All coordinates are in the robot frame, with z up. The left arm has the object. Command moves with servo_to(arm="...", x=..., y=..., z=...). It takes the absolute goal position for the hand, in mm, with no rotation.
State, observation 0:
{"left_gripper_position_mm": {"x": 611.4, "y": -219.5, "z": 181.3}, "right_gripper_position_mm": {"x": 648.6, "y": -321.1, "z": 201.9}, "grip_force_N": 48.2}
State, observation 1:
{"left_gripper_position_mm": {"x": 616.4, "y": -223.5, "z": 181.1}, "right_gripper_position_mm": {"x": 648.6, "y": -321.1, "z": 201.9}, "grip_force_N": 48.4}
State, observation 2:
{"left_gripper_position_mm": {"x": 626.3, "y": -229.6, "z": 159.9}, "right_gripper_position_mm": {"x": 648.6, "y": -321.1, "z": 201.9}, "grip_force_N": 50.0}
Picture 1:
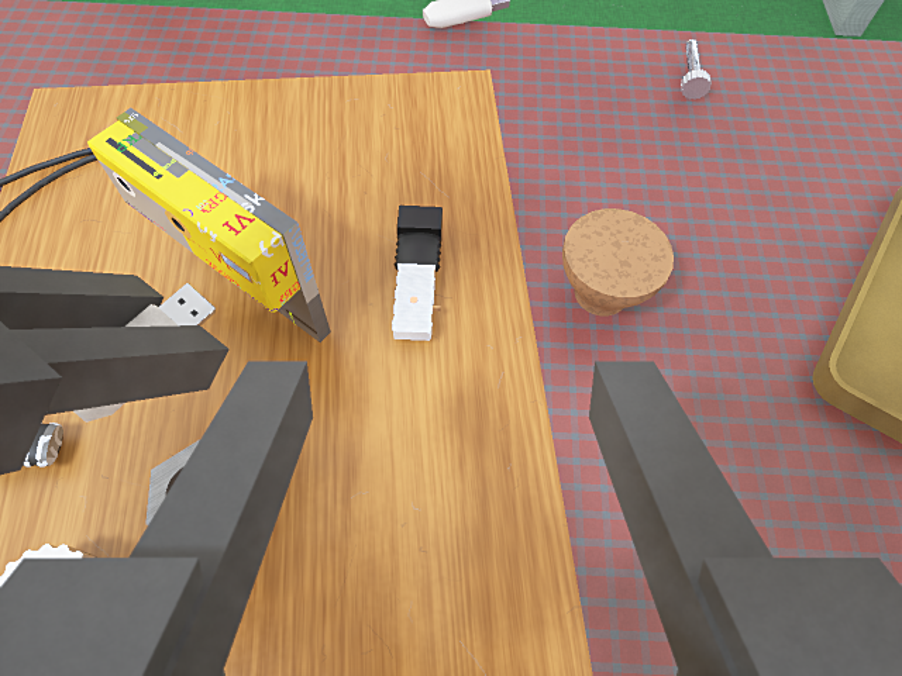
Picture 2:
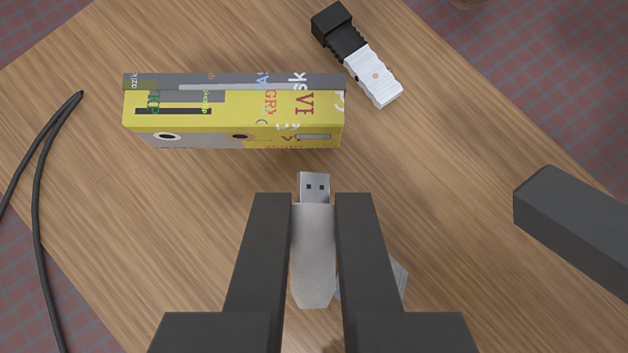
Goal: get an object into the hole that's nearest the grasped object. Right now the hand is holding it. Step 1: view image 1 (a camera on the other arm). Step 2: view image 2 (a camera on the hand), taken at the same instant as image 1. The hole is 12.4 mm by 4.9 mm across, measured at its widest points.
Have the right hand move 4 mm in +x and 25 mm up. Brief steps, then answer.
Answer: Now at {"x": 648.6, "y": -321.1, "z": 201.9}
Move by {"x": 4.0, "y": 0.0, "z": 25.0}
x: 648.6 + 4.0 = 652.6
y: -321.1 + 0.0 = -321.1
z: 201.9 + 25.0 = 226.9
Answer: servo_to(arm="right", x=652.6, y=-321.1, z=226.9)
